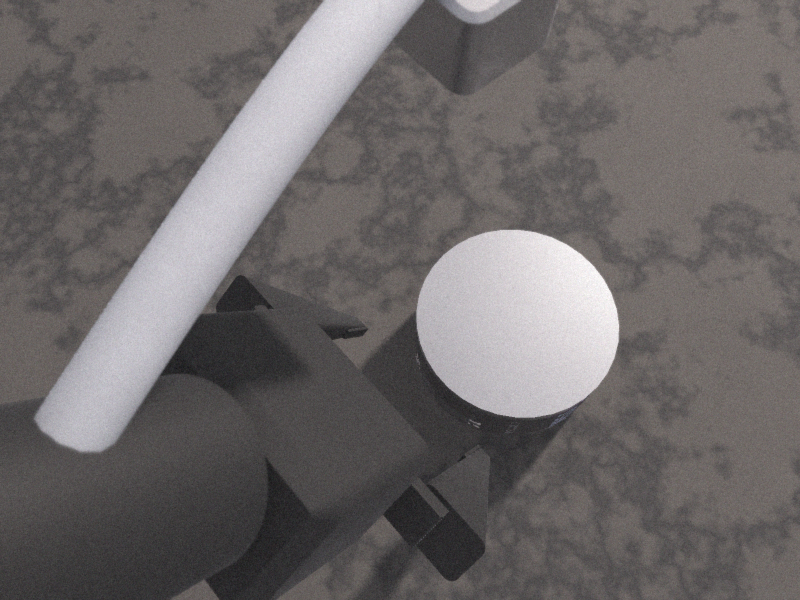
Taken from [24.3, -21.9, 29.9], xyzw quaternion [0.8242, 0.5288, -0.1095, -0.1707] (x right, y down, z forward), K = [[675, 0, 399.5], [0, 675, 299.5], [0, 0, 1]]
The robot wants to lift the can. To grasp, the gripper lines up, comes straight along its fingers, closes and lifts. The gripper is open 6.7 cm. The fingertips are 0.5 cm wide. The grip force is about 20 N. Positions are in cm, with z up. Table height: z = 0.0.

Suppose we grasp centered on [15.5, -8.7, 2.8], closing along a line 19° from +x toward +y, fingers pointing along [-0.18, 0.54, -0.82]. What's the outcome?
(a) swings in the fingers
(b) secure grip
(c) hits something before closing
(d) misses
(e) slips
e

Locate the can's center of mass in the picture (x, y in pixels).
[511, 332]
